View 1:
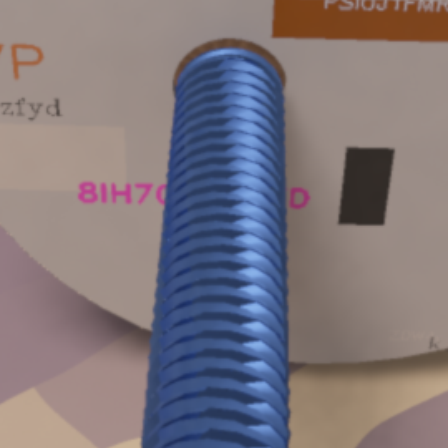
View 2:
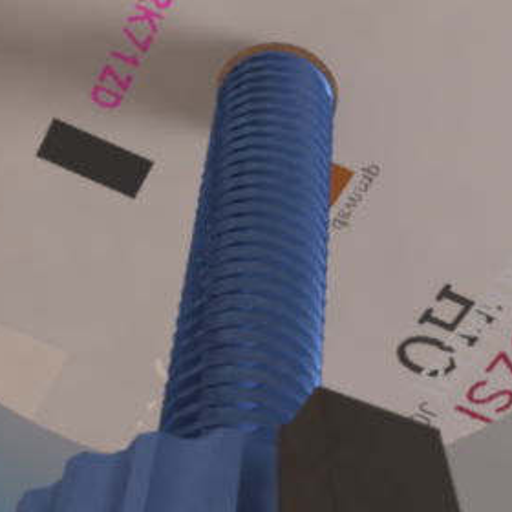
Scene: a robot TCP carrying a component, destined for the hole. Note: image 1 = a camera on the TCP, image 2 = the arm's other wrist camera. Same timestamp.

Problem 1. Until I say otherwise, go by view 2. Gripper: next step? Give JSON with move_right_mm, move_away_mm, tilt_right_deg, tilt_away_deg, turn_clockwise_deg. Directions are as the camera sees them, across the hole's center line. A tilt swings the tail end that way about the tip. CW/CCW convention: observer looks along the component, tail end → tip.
{"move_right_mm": 0.0, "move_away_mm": 0.0, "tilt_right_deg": 0, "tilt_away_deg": 1, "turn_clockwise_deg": 0}
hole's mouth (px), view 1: [229, 87]
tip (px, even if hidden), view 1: [229, 91]
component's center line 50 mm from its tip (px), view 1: [222, 281]
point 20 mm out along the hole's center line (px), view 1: [228, 154]
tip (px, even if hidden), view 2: [275, 100]
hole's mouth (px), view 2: [276, 96]
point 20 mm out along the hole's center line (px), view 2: [268, 161]
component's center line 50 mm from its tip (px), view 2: [255, 281]
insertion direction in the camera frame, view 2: [0.08, -0.57, 0.82]
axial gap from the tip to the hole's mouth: 1.1 mm
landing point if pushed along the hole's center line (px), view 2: [276, 96]
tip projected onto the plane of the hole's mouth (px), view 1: [229, 87]
